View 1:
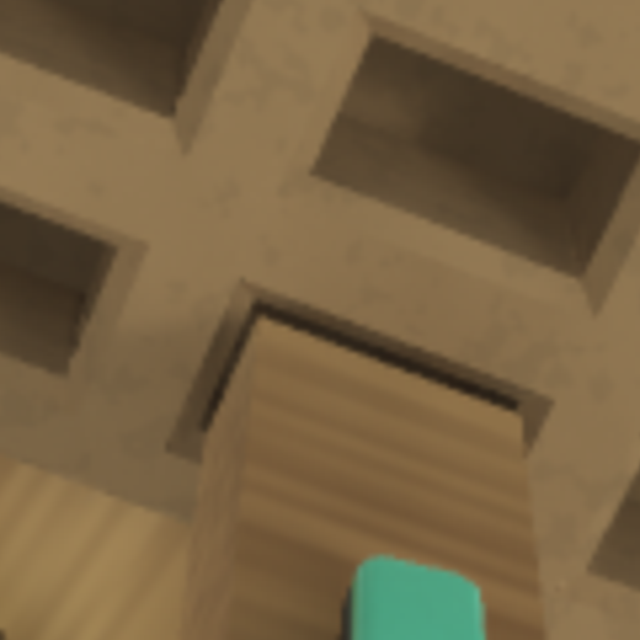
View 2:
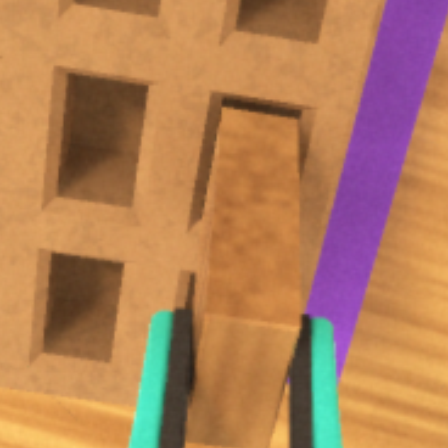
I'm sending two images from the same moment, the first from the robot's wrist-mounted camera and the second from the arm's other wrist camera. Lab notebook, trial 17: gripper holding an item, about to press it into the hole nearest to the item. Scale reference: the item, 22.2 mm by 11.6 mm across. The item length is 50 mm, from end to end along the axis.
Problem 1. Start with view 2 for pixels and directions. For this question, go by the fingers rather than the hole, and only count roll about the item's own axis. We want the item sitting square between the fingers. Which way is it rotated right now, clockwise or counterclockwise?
Right now it's rotated clockwise, by 8°.

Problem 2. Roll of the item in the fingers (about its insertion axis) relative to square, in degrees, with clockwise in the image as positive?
8°
